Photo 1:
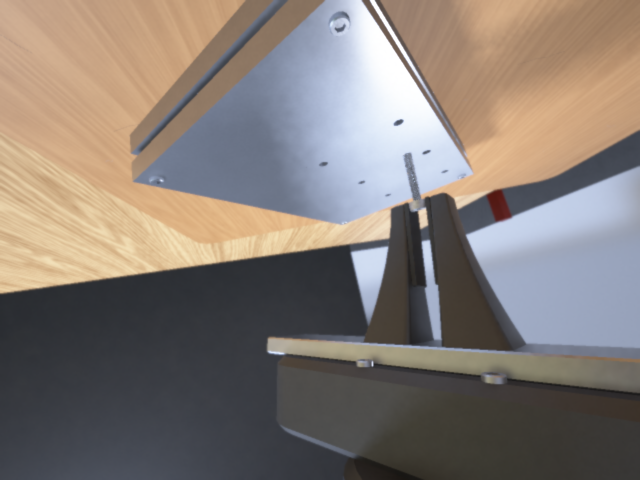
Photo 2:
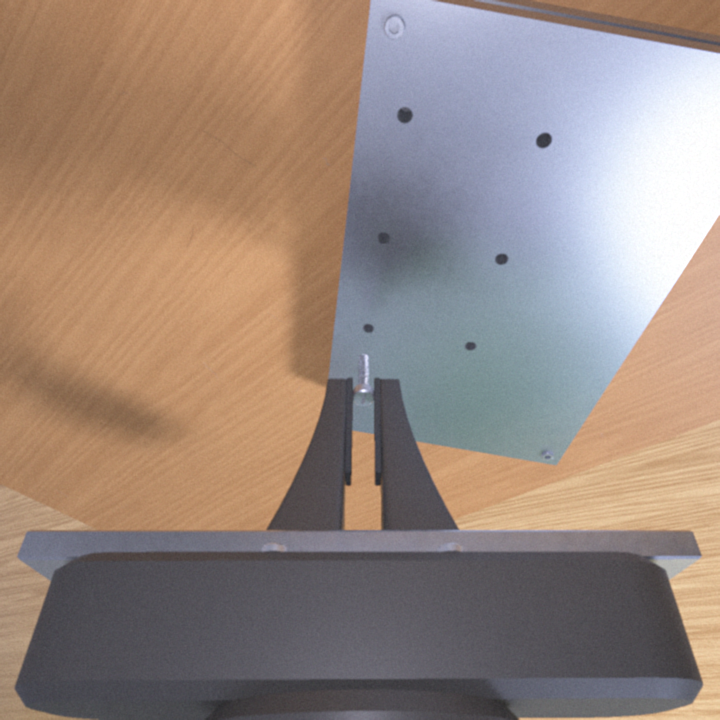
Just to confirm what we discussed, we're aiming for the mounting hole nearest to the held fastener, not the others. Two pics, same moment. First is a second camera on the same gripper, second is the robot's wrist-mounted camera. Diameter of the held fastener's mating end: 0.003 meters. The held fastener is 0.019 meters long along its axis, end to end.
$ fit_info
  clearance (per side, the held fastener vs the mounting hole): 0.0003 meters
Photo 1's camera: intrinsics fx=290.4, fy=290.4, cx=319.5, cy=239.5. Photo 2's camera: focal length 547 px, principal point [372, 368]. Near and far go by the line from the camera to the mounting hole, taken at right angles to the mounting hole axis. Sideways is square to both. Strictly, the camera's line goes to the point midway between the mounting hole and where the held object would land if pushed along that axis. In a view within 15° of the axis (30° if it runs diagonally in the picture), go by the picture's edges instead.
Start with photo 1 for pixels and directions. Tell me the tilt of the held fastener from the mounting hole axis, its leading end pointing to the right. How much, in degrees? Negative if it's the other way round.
4
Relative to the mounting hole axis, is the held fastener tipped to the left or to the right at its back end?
Left
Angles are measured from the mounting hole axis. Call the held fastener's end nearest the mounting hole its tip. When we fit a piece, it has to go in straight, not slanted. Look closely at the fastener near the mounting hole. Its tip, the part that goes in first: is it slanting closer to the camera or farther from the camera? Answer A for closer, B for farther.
A
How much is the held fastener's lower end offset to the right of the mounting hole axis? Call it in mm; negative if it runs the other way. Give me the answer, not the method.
-0.3
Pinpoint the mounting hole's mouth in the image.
[398, 122]
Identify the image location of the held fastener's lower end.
[407, 154]
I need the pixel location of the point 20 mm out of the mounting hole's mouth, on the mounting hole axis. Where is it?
[414, 176]
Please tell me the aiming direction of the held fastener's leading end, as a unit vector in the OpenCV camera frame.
[-0.20, -0.98, 0.06]
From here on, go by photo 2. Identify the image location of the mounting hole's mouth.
[368, 328]
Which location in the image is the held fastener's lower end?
[363, 357]
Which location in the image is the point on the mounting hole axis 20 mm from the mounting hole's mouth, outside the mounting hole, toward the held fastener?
[360, 373]
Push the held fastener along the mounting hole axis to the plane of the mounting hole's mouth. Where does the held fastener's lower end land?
[368, 330]
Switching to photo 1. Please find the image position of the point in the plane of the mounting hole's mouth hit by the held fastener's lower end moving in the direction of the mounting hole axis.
[397, 121]
